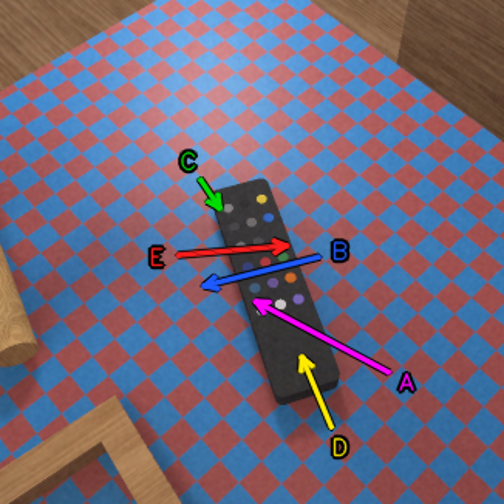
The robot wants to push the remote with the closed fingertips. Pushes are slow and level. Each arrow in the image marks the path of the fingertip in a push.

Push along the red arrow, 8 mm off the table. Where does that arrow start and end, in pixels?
From [178, 255] to [286, 245]

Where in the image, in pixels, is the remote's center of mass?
[271, 283]

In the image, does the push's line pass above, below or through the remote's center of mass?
Above it

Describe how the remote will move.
It slides, and turns clockwise by about 30° (seen from above).
